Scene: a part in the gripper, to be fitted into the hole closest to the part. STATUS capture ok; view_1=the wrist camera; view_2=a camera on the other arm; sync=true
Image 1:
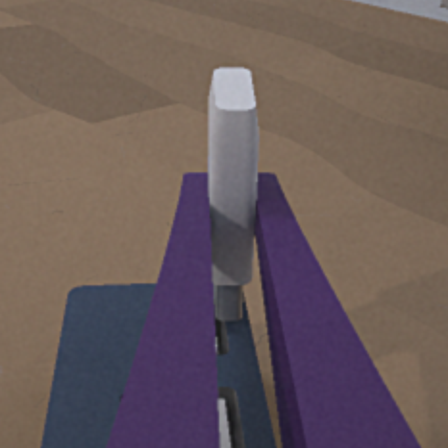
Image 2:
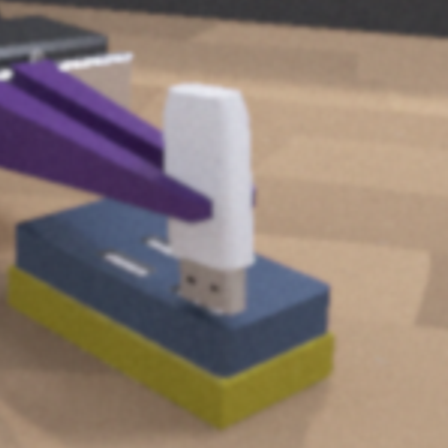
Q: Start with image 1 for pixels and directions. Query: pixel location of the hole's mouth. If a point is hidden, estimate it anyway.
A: x=210, y=325
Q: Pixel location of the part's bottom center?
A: x=227, y=291
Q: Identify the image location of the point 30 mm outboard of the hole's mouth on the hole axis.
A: x=211, y=198
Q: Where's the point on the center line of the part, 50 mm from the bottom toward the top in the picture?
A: x=233, y=88
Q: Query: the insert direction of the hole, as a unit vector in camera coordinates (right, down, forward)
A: [0.00, 0.95, 0.30]
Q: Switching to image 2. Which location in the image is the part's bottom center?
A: x=212, y=302
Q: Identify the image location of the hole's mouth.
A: x=202, y=298
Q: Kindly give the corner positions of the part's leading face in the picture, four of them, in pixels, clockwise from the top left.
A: x=178, y=296, x=196, y=290, x=248, y=309, x=230, y=315
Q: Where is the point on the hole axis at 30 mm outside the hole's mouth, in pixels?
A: x=207, y=180
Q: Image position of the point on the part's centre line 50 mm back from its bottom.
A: x=203, y=92
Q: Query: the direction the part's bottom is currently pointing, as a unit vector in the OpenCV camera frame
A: [0.05, 0.99, 0.14]
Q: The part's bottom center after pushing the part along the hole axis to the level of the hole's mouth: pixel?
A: x=211, y=314
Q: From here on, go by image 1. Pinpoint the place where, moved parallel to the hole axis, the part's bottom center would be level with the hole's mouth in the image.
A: x=227, y=302
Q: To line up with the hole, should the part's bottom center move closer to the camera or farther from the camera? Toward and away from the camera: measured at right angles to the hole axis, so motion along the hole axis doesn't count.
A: Closer
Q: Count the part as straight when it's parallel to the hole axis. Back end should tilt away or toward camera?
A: away
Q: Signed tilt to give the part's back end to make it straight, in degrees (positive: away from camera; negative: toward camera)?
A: +7°
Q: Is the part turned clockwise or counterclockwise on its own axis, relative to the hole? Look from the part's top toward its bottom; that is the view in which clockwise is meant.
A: Clockwise
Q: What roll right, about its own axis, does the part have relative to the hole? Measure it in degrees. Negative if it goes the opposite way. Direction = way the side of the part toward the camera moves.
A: -4
